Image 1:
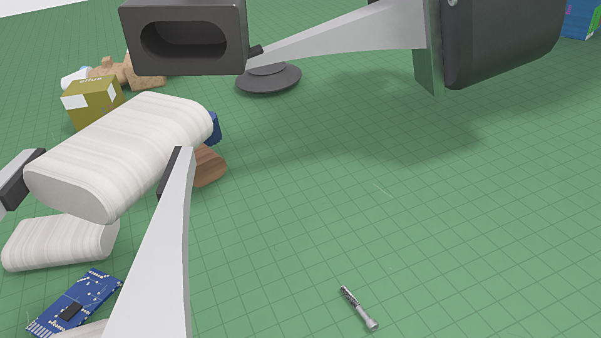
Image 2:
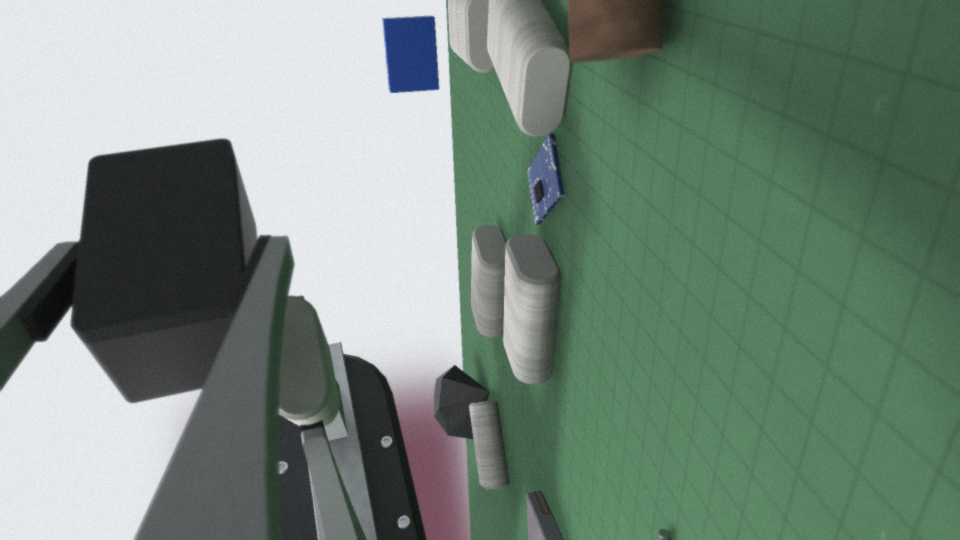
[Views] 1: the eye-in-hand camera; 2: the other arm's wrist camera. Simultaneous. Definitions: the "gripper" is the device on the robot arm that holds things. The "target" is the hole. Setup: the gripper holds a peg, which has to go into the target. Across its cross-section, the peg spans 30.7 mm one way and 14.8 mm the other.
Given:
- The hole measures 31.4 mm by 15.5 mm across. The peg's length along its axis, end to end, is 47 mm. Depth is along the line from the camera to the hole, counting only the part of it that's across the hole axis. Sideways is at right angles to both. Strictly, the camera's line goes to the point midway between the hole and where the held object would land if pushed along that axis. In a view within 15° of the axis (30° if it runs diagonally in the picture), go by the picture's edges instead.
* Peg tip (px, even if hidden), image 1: [176, 113]
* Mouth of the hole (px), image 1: [183, 42]
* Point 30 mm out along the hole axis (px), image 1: [162, 77]
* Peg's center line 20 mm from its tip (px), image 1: [136, 143]
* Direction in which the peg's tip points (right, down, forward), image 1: [0.40, -0.56, 0.73]
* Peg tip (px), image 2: [293, 355]
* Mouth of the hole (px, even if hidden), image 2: [197, 302]
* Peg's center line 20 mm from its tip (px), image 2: [301, 367]
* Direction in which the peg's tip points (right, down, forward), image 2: [0.15, -0.28, -0.95]
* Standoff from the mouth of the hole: 25.9 mm
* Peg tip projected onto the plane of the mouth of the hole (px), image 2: [273, 289]
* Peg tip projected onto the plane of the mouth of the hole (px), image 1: [191, 80]
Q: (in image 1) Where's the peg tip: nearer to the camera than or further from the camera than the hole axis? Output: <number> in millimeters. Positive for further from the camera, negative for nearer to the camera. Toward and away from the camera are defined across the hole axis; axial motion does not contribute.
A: 12.3
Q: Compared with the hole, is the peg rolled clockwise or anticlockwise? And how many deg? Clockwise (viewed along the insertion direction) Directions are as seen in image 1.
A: 0°
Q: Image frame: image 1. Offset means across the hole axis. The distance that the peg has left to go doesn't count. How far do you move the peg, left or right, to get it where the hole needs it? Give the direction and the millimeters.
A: 8.9 mm left
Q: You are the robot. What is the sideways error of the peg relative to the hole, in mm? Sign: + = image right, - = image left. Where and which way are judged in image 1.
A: +8.9 mm
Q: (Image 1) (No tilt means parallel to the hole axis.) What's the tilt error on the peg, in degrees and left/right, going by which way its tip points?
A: 19° right
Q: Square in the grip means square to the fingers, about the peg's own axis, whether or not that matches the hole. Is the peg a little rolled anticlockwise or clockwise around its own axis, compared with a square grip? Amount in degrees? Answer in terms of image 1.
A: 0°
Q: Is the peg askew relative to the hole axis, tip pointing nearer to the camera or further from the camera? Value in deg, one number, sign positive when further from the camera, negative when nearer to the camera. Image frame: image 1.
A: -14
